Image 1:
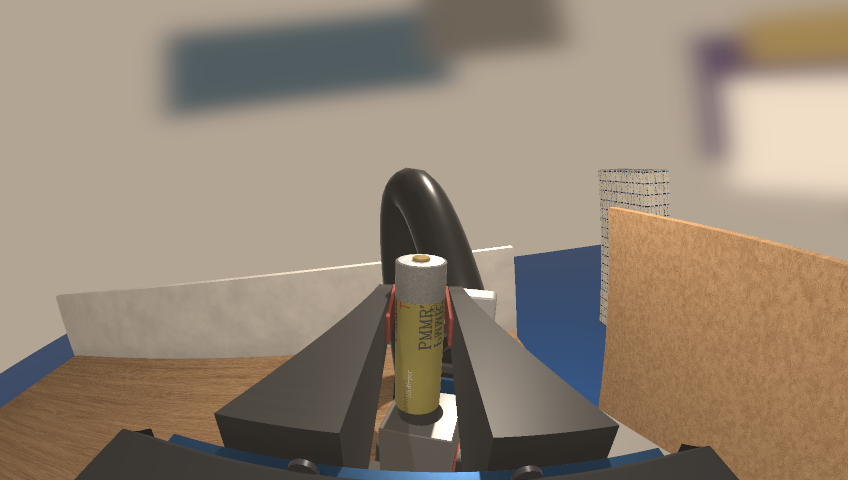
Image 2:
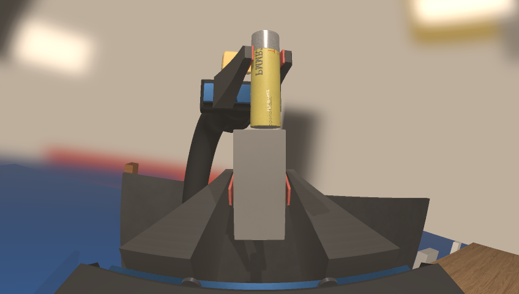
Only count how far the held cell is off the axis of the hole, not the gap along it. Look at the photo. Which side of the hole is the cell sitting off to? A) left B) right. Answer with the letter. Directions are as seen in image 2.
B

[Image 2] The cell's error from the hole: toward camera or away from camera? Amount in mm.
Toward camera, 3.6 mm.

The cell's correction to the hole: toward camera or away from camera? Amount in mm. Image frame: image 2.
Away from camera, 3.6 mm.
